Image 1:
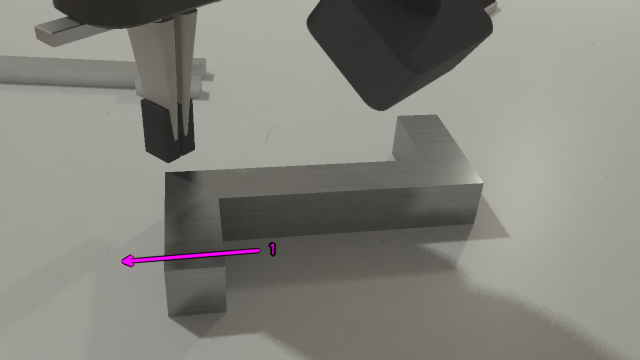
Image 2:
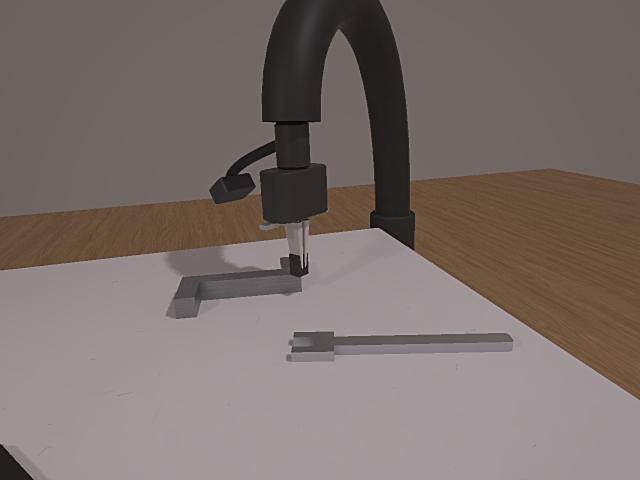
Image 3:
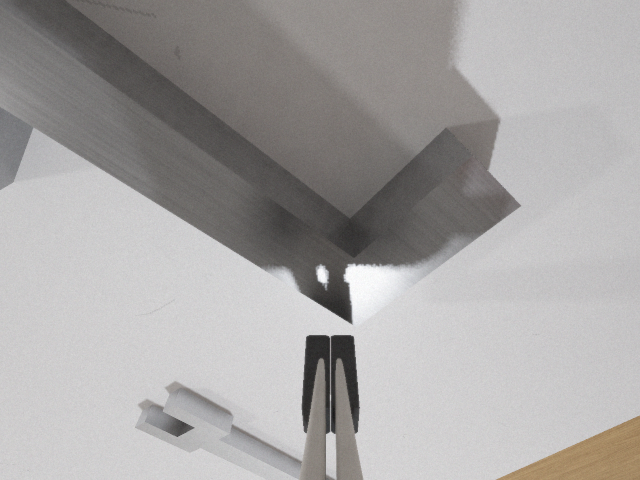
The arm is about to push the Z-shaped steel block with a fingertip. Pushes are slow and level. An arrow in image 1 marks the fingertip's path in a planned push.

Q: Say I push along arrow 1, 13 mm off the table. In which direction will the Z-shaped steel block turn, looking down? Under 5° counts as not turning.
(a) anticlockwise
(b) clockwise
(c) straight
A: b
